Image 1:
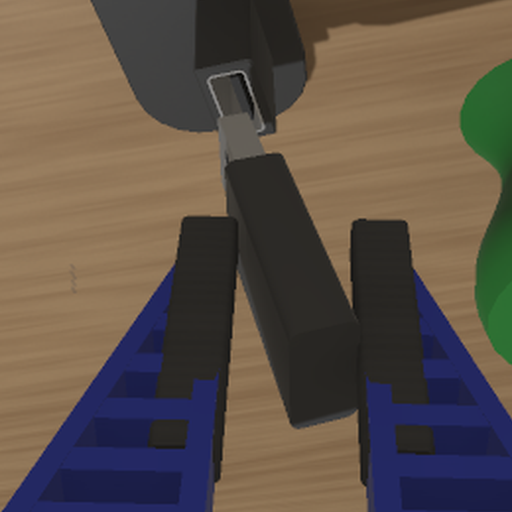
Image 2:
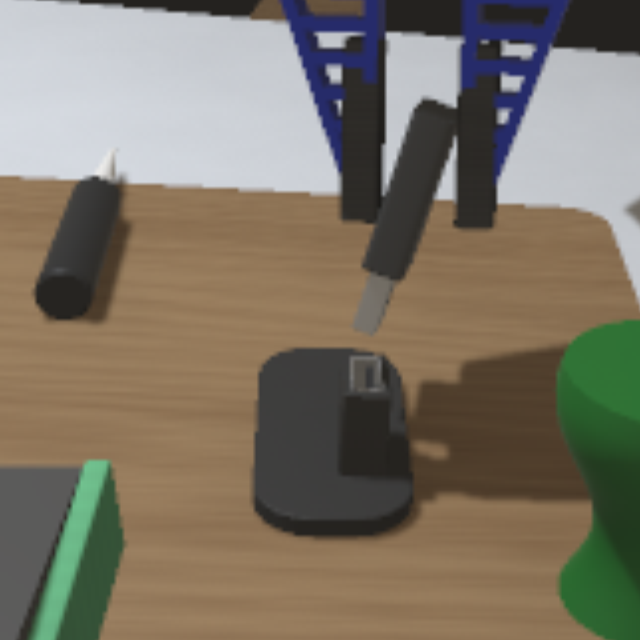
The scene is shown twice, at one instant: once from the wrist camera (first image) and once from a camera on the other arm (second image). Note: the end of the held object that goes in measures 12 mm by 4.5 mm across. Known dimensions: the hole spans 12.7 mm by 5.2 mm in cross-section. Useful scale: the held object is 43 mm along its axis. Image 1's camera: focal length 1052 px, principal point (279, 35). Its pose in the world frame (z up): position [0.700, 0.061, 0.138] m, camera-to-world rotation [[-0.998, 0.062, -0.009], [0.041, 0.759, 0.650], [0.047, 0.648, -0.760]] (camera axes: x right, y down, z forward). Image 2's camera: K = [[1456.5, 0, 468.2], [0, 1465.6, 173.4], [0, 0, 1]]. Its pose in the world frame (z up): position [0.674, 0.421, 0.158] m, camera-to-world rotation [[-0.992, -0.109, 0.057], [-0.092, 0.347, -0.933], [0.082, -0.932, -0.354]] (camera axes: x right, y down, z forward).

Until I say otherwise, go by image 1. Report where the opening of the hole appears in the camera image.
(236, 104)

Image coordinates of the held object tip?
(234, 147)

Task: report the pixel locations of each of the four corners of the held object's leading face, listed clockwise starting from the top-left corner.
(217, 116), (247, 111), (250, 176), (221, 182)

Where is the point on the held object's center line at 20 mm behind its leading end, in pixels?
(270, 238)

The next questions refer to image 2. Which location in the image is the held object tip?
(368, 323)

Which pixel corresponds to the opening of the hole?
(366, 373)

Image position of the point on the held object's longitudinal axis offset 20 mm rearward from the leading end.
(400, 226)

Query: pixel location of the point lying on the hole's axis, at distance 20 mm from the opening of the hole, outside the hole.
(372, 278)

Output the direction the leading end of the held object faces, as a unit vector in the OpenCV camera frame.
[-0.32, 0.92, 0.22]

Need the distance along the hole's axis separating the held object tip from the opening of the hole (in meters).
0.0101

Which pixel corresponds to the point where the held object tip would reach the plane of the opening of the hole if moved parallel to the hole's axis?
(365, 370)

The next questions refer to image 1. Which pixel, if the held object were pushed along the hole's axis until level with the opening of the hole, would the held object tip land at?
(233, 98)

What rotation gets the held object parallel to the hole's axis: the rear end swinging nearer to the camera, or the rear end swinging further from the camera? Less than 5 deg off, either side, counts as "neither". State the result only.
Further

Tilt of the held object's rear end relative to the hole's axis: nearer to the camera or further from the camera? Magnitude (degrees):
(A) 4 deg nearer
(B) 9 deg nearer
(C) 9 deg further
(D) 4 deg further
B

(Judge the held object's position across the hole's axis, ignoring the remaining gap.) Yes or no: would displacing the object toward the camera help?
No

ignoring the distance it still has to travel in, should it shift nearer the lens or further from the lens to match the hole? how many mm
further from the lens, 1.2 mm

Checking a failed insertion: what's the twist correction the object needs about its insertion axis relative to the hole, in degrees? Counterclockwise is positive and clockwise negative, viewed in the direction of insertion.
14°

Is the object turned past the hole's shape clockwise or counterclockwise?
clockwise

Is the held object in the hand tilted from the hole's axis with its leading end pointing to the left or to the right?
Left

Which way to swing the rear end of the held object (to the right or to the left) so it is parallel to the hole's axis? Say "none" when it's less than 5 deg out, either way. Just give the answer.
Left

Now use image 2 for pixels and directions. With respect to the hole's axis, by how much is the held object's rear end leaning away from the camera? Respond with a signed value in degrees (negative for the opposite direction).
6

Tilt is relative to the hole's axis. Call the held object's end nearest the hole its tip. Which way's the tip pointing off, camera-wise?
Toward the camera.
